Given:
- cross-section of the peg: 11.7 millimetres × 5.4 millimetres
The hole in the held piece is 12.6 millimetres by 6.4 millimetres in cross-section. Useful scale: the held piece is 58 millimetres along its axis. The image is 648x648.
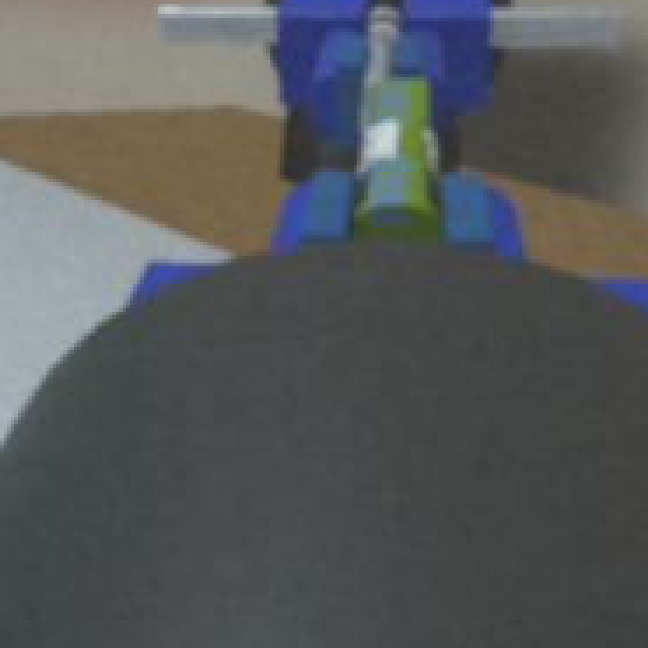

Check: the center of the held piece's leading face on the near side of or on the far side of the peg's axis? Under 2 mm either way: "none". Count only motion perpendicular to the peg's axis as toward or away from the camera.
none

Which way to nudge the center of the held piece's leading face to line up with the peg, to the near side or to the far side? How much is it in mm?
near side, 0.2 mm

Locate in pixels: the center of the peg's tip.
(375, 113)

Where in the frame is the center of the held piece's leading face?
(400, 118)

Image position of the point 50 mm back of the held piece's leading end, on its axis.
(396, 232)

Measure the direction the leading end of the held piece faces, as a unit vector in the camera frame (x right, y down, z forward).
[0.11, -0.46, 0.88]

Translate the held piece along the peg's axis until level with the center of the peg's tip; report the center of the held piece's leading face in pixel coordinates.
(400, 115)

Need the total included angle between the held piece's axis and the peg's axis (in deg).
0°
